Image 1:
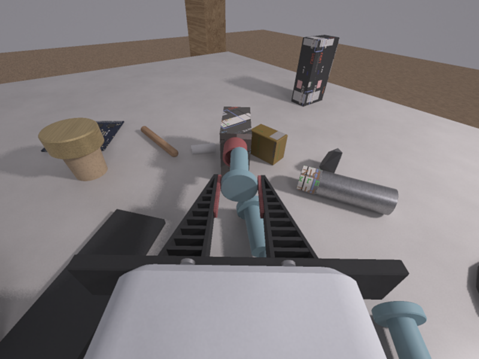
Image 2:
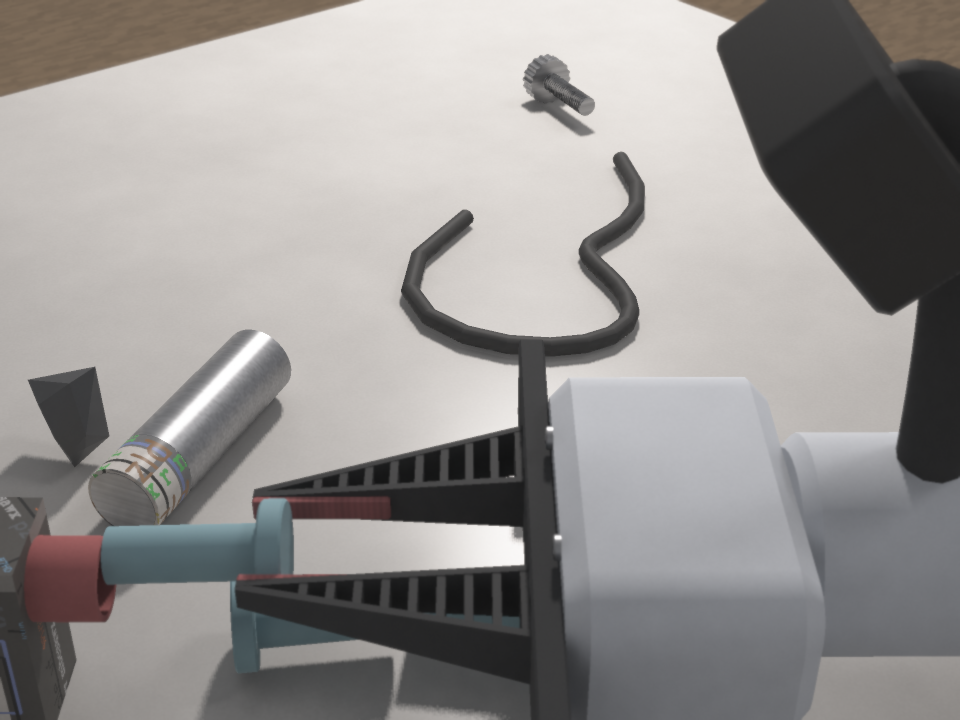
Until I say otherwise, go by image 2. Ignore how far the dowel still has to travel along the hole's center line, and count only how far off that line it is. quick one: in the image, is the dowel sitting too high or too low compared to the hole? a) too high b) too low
a
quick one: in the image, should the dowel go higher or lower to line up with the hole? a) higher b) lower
b
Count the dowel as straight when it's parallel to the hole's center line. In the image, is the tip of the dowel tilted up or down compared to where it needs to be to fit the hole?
down
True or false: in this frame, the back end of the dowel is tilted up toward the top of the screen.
True
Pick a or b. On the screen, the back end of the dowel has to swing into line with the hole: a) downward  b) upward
a
